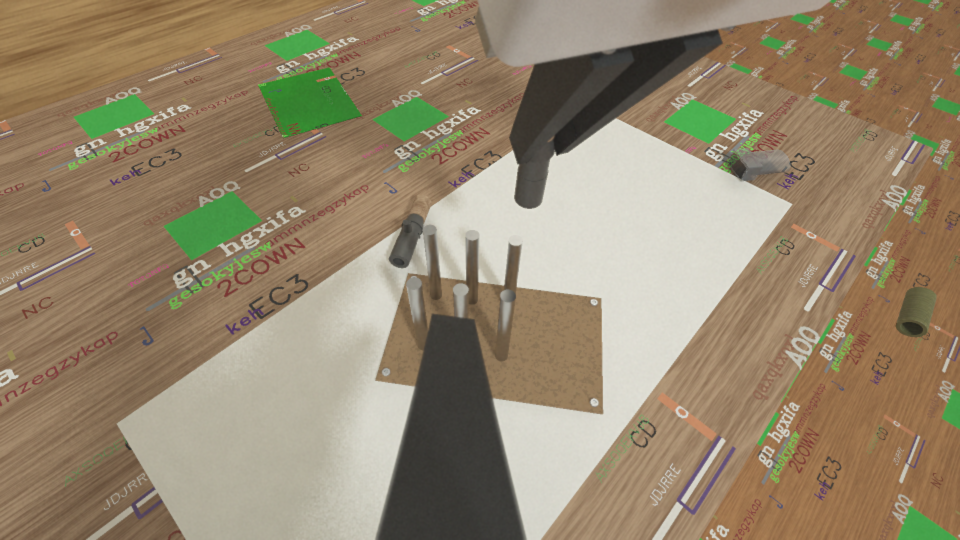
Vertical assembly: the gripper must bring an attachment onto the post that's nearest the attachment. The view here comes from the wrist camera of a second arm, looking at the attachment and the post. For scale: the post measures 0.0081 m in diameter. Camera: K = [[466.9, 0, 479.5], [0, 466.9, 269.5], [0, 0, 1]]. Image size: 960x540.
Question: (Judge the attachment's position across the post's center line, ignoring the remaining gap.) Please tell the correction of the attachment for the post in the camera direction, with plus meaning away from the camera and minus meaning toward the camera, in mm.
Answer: -2.1 mm

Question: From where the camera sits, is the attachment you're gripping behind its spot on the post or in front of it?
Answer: Behind

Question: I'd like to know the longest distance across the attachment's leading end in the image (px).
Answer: 29

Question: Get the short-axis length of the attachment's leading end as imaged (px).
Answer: 21

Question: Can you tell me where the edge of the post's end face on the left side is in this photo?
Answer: (508, 239)

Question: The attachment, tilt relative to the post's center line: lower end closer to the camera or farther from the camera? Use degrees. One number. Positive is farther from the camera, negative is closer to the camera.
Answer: 4

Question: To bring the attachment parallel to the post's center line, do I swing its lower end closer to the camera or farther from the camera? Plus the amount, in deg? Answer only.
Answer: 4 deg closer

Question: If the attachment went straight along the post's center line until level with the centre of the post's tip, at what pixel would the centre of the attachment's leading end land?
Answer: (523, 238)

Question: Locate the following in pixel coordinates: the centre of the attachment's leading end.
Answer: (528, 198)

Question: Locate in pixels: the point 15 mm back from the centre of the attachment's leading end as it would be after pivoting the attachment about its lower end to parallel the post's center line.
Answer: (531, 175)

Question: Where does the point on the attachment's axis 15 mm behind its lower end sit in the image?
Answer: (531, 177)

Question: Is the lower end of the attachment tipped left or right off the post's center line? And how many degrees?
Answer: 1 deg left

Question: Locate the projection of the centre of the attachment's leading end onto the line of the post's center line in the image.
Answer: (520, 200)

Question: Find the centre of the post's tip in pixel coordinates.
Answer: (515, 240)
